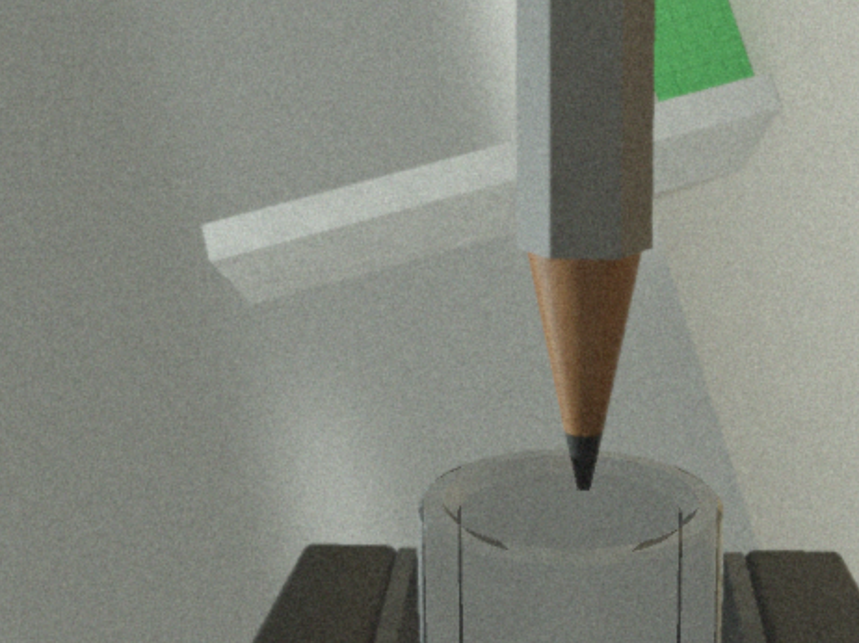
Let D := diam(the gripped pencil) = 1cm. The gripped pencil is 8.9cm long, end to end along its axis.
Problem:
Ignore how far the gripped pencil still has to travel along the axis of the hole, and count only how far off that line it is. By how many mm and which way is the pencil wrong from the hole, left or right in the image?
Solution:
1 mm right
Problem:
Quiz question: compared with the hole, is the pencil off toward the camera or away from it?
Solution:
Away from it
